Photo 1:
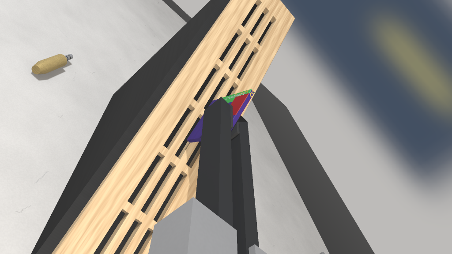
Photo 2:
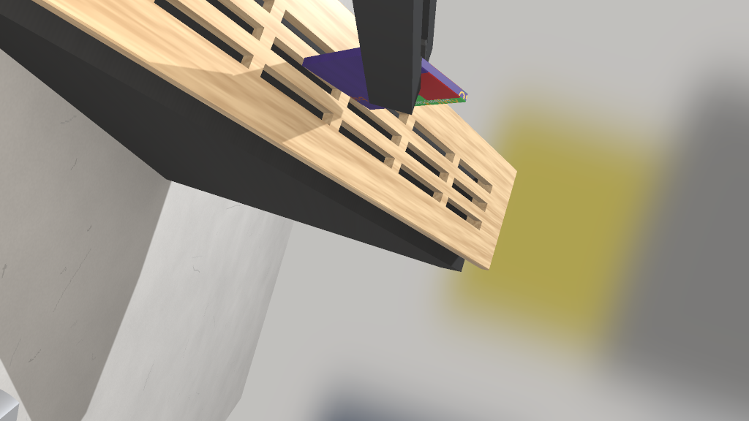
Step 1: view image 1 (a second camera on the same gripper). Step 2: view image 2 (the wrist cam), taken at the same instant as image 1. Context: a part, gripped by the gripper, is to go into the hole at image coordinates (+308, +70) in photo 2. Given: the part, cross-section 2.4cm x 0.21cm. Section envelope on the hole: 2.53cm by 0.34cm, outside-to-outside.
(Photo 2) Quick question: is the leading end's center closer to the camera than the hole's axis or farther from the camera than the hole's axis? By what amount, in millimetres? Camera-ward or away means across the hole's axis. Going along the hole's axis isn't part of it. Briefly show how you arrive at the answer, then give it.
Photo 2: leading end at (338, 85), hole at (308, 70)
Photo 1: leading end at (201, 121), hole at (190, 135)
Let g be the gap along the axis, d the offset away from photo 2's camera, and s the offset downward in photo 2
s ≈ 3.6 mm
In photo 2 it looks 7.2 mm out along the axis: 0.7 g + 0.72 d - 0.01 s = 7.2
In photo 1 it looks -5.1 mm across the axis (down is positive): -0.91 d + 0.41 s = -5.1
Solving: g = 2.9 mm, d = 7.2 mm
Answer: farther, 7.2 mm
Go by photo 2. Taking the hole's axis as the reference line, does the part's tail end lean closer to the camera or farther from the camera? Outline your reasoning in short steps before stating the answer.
Leading end at (338, 85)
30 mm back along its center line: (428, 73)
If it were straight, that would be at (437, 84)
The difference has a component of 8.3 px closer to the camera
At about 2.64 px/mm, that's 8.3 / 2.64 = 3.1 mm
Its tail end leans asin(3.1 / 30) = 6° that way, so its leading end points farther from the camera
Answer: closer
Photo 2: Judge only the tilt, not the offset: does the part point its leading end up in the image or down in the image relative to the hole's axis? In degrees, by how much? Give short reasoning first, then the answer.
Leading end at (338, 85)
30 mm back along its center line: (428, 73)
If it were straight, that would be at (437, 84)
The difference has a component of 11.6 px up in the image
At about 4.68 px/mm, that's 11.6 / 4.68 = 2.5 mm
Its tail end leans asin(2.5 / 30) = 5° that way, so its leading end points down in the image
Answer: down, 5°
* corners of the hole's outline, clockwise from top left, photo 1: (200, 113), (205, 118), (180, 159), (174, 154)
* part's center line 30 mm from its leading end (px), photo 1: (236, 113)
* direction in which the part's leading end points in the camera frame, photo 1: [-0.54, 0.09, 0.84]
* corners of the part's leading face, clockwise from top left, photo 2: (303, 57), (371, 102), (369, 109), (301, 65)
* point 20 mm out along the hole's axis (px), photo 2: (371, 69)
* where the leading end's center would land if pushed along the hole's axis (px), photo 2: (329, 85)
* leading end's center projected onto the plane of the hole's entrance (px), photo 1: (197, 122)
